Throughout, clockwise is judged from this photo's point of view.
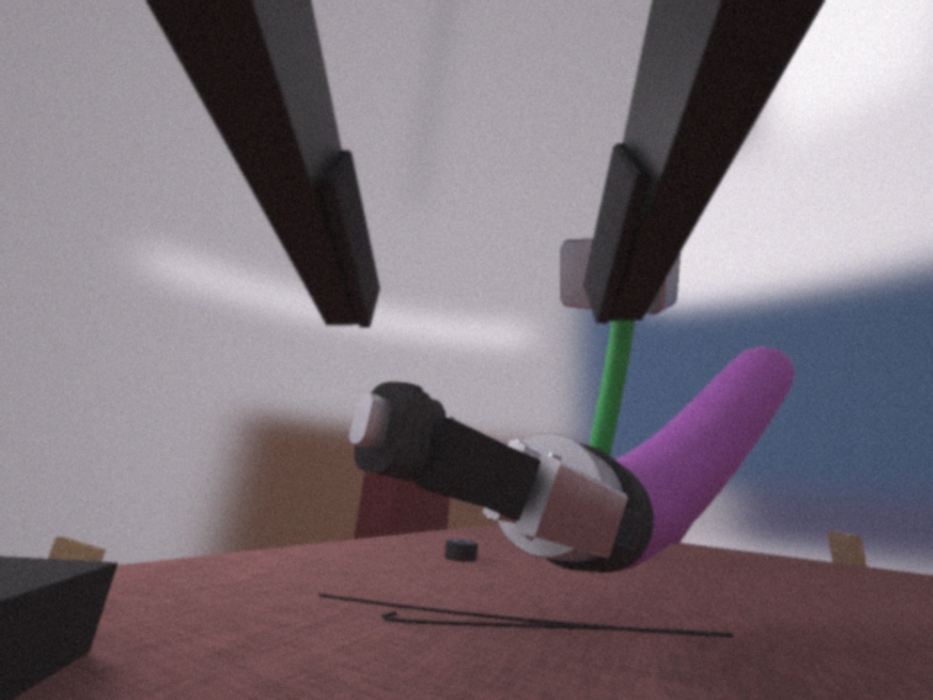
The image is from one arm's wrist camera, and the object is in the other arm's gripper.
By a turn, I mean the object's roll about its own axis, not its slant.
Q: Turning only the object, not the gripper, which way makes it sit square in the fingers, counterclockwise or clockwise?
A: Clockwise
